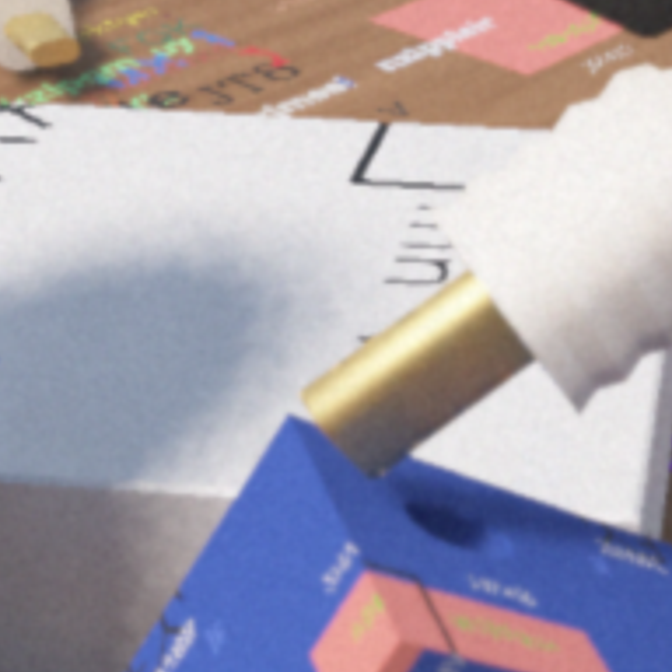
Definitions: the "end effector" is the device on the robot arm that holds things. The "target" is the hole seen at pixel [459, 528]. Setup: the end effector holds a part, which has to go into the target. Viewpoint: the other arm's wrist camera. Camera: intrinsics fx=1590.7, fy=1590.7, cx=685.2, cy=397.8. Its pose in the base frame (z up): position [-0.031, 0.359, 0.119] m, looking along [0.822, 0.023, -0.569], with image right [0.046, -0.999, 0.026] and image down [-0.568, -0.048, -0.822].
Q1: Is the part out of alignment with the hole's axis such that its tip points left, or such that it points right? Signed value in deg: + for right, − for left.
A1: -20
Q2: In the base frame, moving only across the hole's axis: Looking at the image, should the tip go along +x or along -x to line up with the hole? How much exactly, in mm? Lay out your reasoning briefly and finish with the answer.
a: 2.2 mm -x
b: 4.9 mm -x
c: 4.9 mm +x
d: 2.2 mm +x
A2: Move right ≈ 10.4 mm, along [-0.17, -0.85, -0.49]
Move farther from the camera ≈ 7.1 mm, along [0.94, 0.00, -0.34]
x: 10.4 × -0.17 + 7.1 × 0.94 = 4.9 mm
Answer: c
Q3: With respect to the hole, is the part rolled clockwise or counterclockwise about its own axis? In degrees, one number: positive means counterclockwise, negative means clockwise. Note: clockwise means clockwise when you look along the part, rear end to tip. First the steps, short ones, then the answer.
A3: Across its tip, its midline runs from (302, 403) to (366, 470)
Matched to the hole, that would run from (300, 399) to (368, 474)
So it's rolled about 5° counterclockwise
Answer: 5
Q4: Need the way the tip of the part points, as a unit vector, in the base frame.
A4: [-0.43, 0.77, -0.47]
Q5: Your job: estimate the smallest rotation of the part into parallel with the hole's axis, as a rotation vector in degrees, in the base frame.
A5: [-22, -12, 0]
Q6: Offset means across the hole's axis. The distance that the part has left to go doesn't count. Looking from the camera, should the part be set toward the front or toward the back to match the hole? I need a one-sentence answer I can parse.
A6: It should be set toward the back.
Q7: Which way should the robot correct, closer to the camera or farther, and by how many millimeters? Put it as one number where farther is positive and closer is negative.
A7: +7.1 mm
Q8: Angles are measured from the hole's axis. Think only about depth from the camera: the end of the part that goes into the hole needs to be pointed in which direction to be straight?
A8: Away from the camera
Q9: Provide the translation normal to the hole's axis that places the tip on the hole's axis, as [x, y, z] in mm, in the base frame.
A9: [4.9, -8.8, -7.5]
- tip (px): (335, 437)
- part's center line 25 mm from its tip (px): (642, 213)
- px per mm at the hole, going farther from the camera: 5.3
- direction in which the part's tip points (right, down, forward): [-0.80, 0.59, -0.07]
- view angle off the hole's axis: 68°
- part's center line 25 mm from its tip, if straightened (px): (540, 116)
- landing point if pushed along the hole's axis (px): (308, 480)
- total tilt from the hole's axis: 25°
